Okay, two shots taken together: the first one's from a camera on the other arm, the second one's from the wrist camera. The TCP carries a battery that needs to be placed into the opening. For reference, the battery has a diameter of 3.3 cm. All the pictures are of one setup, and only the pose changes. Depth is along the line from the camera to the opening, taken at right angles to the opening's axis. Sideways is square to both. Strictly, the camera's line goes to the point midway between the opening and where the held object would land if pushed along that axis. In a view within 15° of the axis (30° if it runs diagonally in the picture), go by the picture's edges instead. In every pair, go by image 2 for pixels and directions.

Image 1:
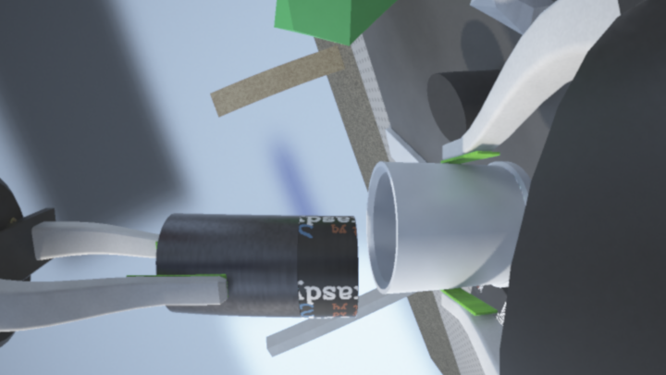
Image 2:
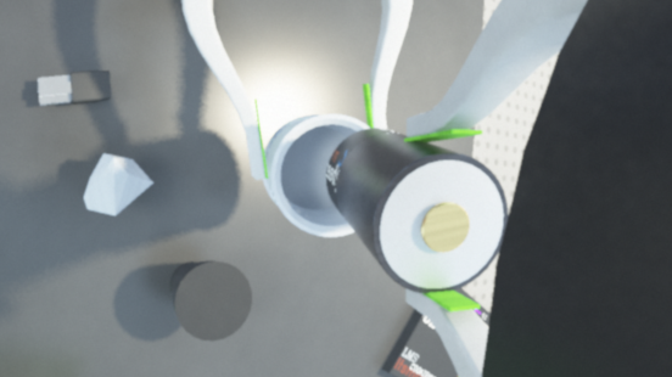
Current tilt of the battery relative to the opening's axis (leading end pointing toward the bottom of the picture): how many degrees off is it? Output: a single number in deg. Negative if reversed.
-6
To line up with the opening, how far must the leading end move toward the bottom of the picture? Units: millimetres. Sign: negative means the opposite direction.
0
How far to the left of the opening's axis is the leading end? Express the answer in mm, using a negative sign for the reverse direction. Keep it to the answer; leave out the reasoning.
-13
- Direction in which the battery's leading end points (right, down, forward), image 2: [-0.22, -0.17, 0.96]
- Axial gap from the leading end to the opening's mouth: 8 mm

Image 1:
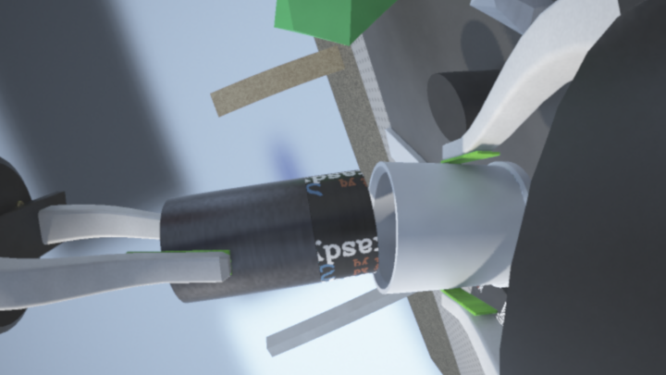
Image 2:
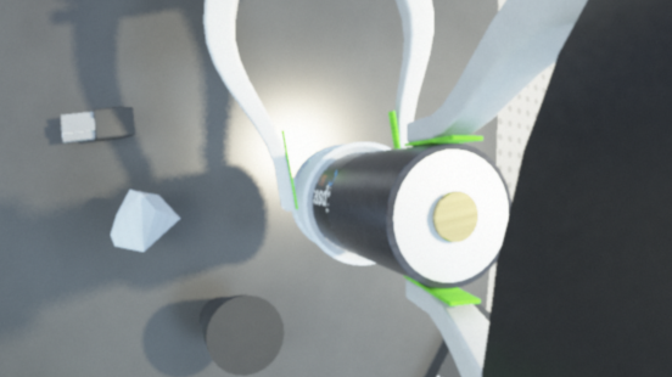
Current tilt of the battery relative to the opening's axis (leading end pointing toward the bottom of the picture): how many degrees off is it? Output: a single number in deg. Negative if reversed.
0
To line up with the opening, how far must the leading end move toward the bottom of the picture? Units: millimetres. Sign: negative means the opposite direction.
1
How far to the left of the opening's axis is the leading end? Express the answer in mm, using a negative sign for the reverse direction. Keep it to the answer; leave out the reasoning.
2
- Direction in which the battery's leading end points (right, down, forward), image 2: [-0.33, 0.00, 0.94]
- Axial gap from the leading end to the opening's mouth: 5 mm

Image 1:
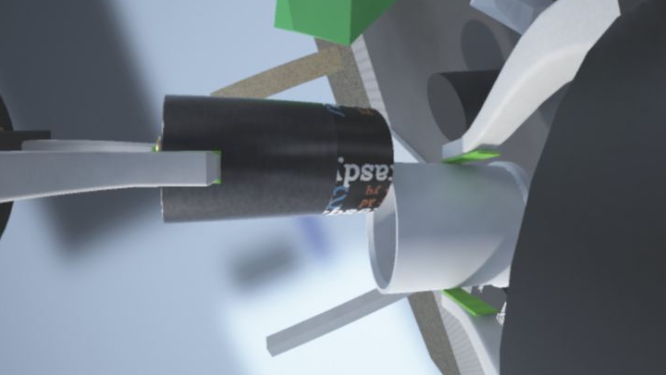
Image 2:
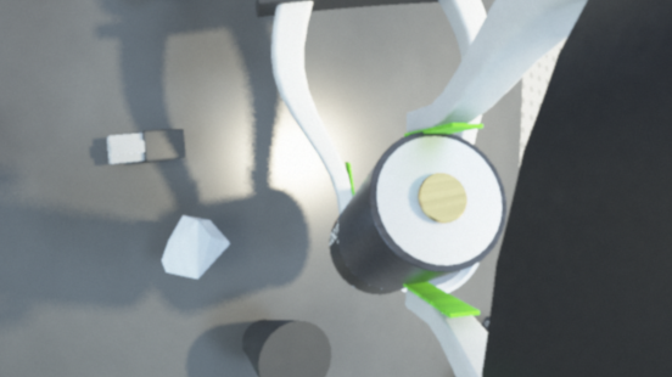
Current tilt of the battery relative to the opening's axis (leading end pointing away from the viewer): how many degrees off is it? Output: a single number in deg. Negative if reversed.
9
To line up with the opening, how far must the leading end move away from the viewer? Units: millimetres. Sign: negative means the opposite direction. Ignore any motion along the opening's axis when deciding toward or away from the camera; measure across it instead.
19
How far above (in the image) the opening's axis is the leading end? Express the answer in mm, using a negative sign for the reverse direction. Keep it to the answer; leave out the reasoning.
-10
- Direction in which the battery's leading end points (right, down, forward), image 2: [-0.19, 0.31, 0.93]
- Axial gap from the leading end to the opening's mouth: 5 mm
